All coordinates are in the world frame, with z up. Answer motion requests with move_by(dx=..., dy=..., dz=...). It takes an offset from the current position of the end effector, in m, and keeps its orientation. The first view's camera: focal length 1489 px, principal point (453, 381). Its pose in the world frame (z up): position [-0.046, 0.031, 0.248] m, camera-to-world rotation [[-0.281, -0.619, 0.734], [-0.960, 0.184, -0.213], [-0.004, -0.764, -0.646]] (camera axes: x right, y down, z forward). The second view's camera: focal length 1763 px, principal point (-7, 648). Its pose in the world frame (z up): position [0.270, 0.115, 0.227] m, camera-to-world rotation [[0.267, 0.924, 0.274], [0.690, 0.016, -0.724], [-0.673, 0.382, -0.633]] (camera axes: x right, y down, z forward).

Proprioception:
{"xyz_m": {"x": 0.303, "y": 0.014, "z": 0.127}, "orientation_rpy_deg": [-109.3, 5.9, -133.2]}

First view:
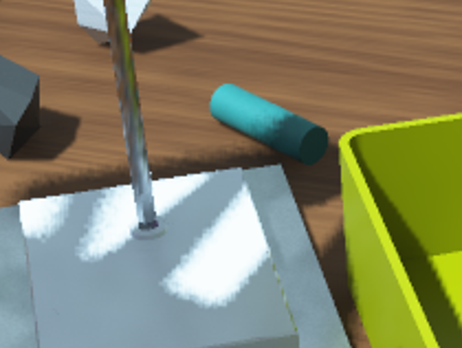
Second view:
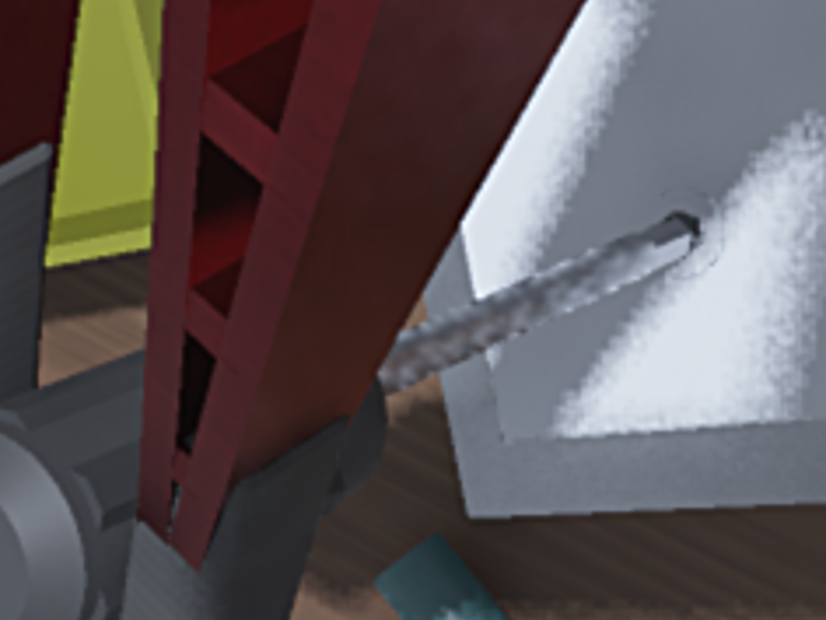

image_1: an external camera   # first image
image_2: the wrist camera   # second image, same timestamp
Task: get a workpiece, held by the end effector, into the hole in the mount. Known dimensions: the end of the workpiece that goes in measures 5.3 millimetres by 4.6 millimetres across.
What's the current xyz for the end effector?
{"x": 0.303, "y": 0.014, "z": 0.127}
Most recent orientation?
[-109.3, 5.9, -133.2]
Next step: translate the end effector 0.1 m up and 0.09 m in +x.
move_by(dx=0.090, dy=0.000, dz=0.100)
